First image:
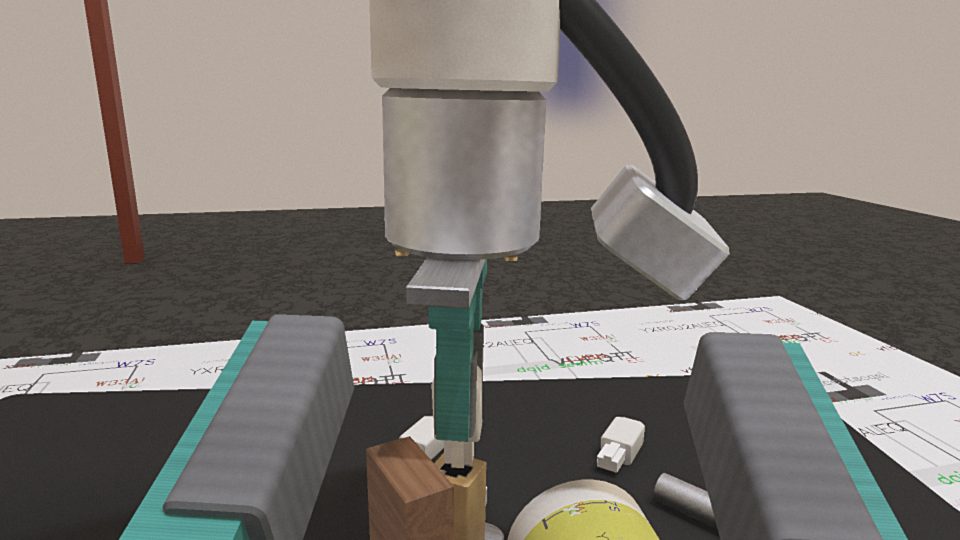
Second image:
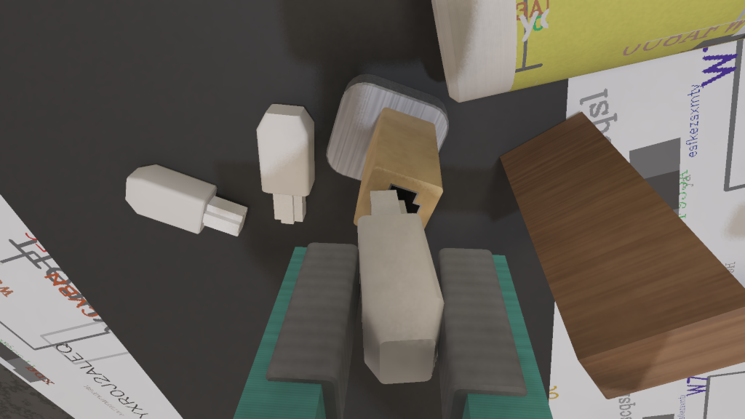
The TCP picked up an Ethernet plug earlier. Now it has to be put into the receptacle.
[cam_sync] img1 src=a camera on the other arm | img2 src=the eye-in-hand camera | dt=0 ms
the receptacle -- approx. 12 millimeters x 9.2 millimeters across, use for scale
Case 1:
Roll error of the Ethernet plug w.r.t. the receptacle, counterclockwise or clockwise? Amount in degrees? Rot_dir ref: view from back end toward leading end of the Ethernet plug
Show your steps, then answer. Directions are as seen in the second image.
Across its leading end, its midline runs from [366, 209] to [399, 207]
Matched to the receptacle, that would run from [367, 204] to [398, 212]
So it's rolled about 19° counterclockwise
Final answer: 19 degrees counterclockwise
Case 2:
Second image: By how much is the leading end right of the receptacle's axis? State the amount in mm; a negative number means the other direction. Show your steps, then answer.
Leading end at [383, 208], receptacle at [396, 207]
Gap along the axis ≈ 2.2 mm
Pushed straight in, it lands at [383, 203]
Its miss has a component of 13.4 px left
Scale that way ≈ 3.71 px/mm
Offset = 13.4 / 3.71 = 3.6 mm
Final answer: -3.6
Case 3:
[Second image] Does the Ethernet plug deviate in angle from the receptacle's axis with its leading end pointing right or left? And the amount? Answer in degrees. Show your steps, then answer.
Leading end at [383, 208]
30 mm back along its center line: [395, 291]
If it were straight, that would be at [374, 290]
The difference has a component of 20.8 px right
At about 4.87 px/mm, that's 20.8 / 4.87 = 4.3 mm
Its back end leans asin(4.3 / 30) = 8° that way, so its leading end points left
Final answer: 8 degrees left
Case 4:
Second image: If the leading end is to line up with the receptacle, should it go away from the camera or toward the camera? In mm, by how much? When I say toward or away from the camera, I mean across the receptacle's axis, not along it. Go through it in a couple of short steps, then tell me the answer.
The second image: leading end at [383, 208], receptacle at [396, 207]
The first image: leading end at [459, 459], receptacle at [456, 468]
Let g be the gap along the axis, d the offset away from the second image's camera, and s the offset to the right in the second image
s ≈ -3.6 mm
In the second image it looks 0.6 mm out along the axis: 0.56 g + 0.83 d + 0.02 s = 0.6
In the first image it looks 3.7 mm out along the axis: 0.83 g + 0.1 d - 0.55 s = 3.7
Solving: g = 2.1 mm, d = -0.6 mm
Final answer: 0.6 mm away
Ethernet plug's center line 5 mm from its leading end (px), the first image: [459, 449]
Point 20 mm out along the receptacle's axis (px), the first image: [456, 425]
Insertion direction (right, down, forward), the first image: [-0.01, 0.96, 0.28]
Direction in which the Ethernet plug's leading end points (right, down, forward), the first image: [0.01, 0.91, 0.41]
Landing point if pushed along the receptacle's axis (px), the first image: [459, 463]
